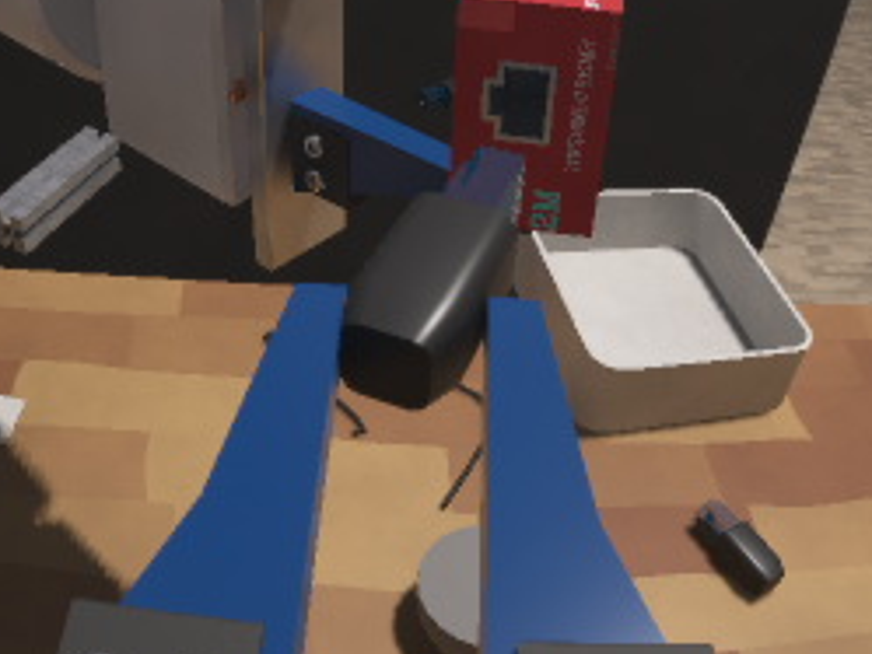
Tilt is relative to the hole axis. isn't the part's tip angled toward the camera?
yes
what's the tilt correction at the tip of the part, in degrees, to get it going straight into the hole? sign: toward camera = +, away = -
-2°
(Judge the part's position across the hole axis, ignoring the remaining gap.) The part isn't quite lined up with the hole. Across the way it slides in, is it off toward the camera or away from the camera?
away
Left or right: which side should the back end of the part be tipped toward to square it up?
Right
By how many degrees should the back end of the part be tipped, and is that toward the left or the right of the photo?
12°, toward the right.
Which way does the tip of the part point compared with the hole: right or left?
Right
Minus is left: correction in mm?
1.1 mm
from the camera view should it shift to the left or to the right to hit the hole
to the right
